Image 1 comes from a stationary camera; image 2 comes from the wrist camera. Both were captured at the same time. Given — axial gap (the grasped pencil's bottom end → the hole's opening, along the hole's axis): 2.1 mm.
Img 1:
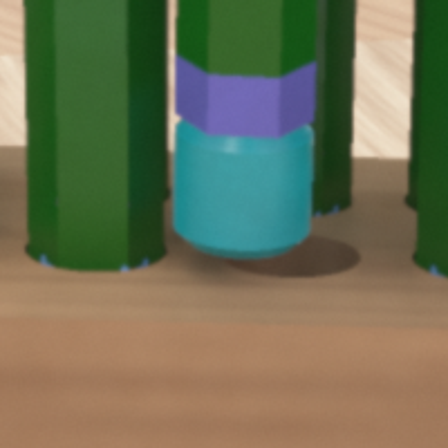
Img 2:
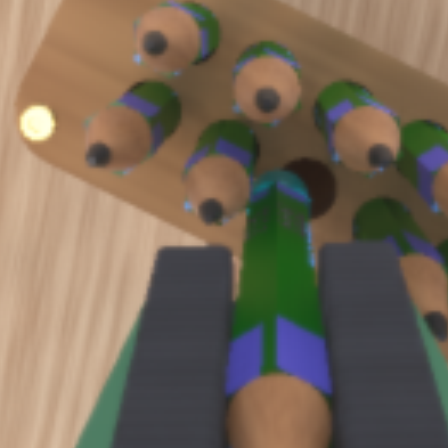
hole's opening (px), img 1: x=290, y=255
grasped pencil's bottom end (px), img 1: x=241, y=239
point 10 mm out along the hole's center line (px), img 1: x=292, y=122
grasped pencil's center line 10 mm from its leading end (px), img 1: x=244, y=105
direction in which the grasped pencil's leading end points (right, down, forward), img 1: [-0.08, 0.88, 0.47]
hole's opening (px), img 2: x=305, y=189
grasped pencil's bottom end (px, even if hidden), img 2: x=277, y=198
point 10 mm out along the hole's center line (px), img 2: x=308, y=202
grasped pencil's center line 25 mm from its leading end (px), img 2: x=278, y=244
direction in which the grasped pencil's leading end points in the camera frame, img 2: [0.03, -0.10, 0.99]
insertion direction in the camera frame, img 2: [0.02, -0.05, 1.00]
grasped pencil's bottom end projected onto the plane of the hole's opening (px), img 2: x=277, y=195
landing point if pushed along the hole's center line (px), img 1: x=241, y=267
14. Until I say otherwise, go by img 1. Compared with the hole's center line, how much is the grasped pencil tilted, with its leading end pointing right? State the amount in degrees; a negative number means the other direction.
-0.5
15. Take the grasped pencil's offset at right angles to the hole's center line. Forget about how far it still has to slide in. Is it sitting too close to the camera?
Yes
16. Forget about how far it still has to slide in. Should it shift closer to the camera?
No
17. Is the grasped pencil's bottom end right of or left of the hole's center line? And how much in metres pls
0.0035 m left
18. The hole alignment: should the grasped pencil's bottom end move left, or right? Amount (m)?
0.0035 m right
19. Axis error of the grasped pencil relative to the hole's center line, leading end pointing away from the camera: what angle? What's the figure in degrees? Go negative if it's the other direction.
2.4
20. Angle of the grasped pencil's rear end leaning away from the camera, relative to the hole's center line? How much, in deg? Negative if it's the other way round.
-2.4
